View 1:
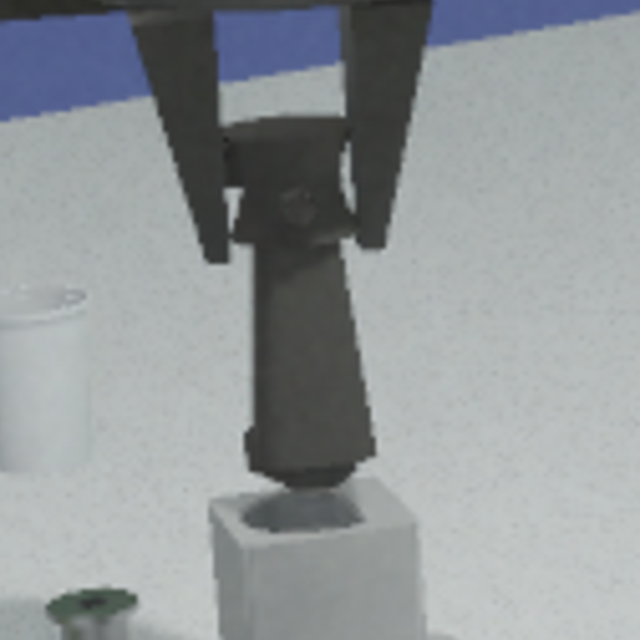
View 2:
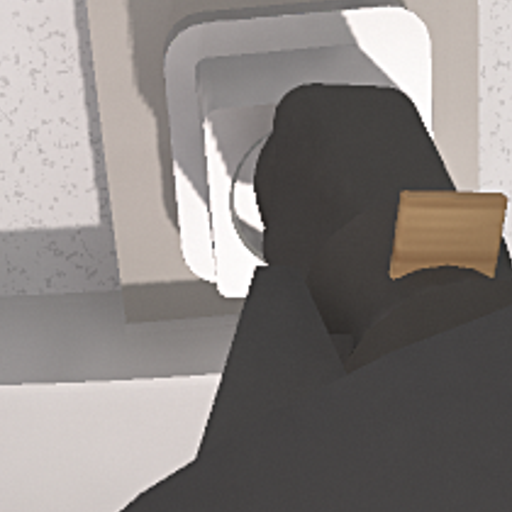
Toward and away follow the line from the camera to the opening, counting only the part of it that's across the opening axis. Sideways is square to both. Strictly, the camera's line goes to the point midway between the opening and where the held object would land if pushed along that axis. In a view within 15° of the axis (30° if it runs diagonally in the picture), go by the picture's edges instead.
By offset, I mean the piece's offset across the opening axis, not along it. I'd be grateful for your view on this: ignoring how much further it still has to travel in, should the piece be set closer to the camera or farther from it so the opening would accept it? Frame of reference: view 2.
farther
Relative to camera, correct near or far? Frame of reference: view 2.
Far
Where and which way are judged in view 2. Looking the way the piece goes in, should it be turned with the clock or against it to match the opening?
Against it
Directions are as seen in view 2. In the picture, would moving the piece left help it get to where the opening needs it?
Yes
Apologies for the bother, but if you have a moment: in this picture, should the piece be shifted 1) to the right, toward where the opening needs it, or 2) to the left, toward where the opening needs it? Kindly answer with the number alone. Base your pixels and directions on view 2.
2
